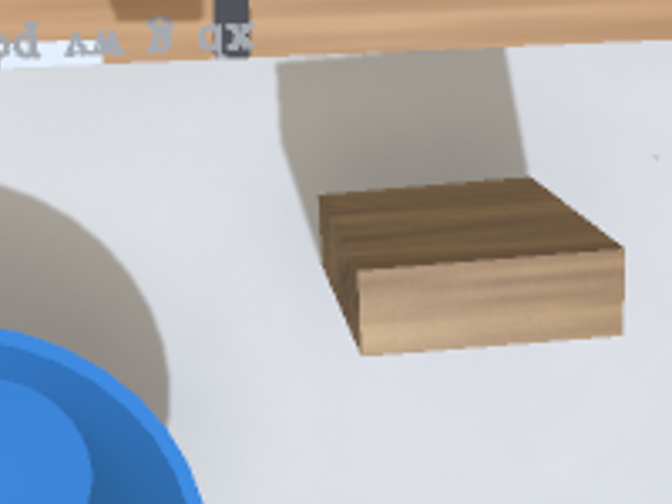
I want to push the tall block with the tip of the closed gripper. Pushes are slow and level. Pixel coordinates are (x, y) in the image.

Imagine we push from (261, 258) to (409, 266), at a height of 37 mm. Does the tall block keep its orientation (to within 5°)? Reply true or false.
true

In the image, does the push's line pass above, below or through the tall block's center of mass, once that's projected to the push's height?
Through it
